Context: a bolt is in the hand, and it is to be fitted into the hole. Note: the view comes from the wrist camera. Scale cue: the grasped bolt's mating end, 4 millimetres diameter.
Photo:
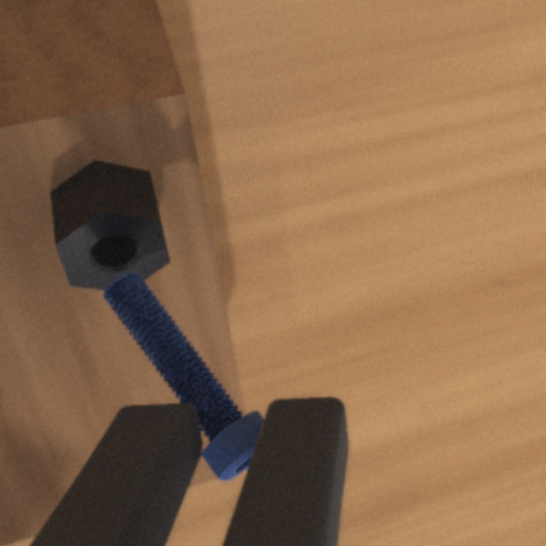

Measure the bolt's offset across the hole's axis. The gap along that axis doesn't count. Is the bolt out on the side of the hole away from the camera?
Yes

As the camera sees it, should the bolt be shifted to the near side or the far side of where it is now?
the near side

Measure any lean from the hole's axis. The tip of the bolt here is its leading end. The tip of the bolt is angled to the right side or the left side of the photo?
It is angled to the left side.

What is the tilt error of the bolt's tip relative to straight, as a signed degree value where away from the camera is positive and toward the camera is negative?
-21°
